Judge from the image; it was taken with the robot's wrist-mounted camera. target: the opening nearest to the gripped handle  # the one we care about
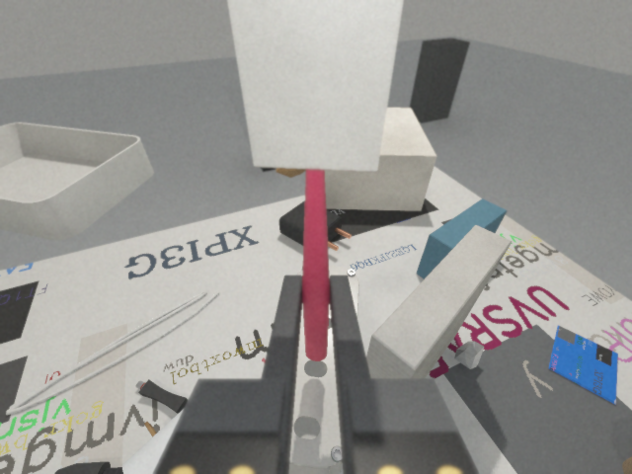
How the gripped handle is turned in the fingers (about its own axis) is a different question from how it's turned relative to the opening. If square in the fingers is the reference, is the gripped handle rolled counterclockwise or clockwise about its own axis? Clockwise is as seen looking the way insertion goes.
clockwise

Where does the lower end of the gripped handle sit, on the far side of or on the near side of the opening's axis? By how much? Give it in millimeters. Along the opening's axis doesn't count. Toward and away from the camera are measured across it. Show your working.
Bottom at [316, 356], opening at [315, 368]
Gap along the axis ≈ 10.9 mm
Pushed straight in, it lands at [316, 367]
Its miss has a component of 1.2 px to the far side
Scale that way ≈ 2.02 px/mm
Offset = 1.2 / 2.02 = 0.6 mm
Answer: 0.6 mm to the far side

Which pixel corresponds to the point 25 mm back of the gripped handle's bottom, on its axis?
[316, 328]

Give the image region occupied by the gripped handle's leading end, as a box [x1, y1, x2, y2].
[309, 352, 322, 361]

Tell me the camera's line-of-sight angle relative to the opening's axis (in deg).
24

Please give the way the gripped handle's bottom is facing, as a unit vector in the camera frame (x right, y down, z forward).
[0.00, 0.74, 0.67]

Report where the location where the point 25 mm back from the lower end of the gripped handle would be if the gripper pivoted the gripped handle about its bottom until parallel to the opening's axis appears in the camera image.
[316, 328]
